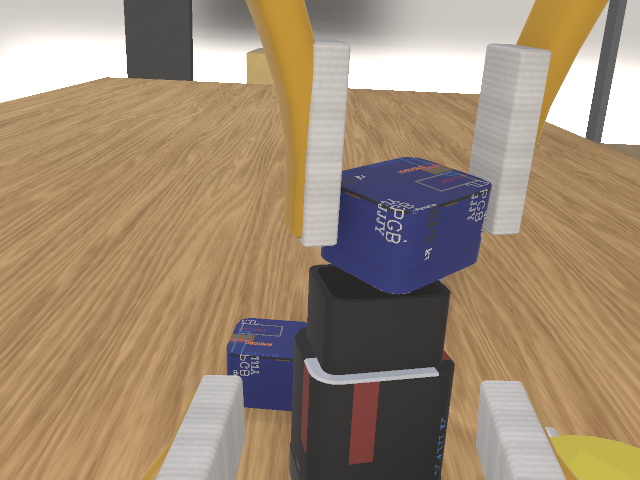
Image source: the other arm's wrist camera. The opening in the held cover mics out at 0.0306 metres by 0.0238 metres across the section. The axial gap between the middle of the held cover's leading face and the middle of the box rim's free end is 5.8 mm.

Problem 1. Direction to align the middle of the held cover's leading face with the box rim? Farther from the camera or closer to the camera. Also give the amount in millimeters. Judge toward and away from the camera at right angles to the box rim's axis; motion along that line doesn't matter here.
1.4 mm closer
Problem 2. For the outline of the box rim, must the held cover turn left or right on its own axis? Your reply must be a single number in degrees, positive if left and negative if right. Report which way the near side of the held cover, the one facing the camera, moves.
+30
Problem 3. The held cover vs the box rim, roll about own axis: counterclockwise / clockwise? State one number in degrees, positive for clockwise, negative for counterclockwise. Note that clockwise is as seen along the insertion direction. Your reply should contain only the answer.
-30
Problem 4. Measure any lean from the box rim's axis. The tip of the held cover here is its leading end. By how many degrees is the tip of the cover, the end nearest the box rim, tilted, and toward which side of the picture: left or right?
2° to the left
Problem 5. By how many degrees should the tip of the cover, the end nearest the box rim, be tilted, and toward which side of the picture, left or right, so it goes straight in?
2° to the right
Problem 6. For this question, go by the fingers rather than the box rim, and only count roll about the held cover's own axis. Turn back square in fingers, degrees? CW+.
+26°
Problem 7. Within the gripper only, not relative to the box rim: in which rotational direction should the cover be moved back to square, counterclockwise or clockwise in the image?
Clockwise
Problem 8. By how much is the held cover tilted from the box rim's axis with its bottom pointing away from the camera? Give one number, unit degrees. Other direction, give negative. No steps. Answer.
+5
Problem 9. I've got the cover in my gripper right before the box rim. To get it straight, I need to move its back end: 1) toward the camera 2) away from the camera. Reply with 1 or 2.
2
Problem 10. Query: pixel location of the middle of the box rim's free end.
[377, 279]
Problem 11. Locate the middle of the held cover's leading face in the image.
[399, 257]
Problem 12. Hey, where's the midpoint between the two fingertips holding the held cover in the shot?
[404, 229]
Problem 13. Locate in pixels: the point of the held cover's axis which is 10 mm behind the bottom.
[405, 218]
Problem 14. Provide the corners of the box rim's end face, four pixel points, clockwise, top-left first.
[306, 265], [417, 260], [455, 295], [329, 303]
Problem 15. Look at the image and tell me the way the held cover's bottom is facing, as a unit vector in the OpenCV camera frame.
[-0.07, 0.91, 0.41]
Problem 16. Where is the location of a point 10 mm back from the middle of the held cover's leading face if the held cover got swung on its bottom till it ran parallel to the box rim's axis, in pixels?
[403, 217]
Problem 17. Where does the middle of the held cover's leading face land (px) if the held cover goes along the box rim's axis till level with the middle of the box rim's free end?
[397, 279]
